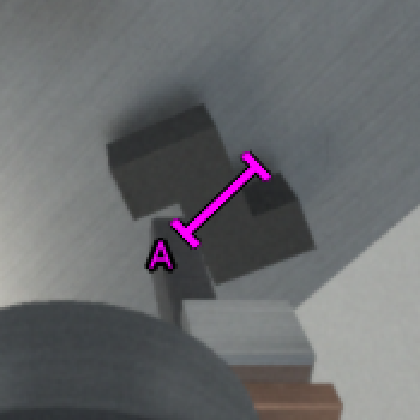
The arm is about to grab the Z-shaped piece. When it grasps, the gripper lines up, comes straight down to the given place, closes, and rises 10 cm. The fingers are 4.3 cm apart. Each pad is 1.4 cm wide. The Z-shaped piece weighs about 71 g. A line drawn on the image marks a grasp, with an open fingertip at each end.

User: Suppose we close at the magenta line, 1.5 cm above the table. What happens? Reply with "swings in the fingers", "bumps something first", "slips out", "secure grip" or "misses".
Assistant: secure grip
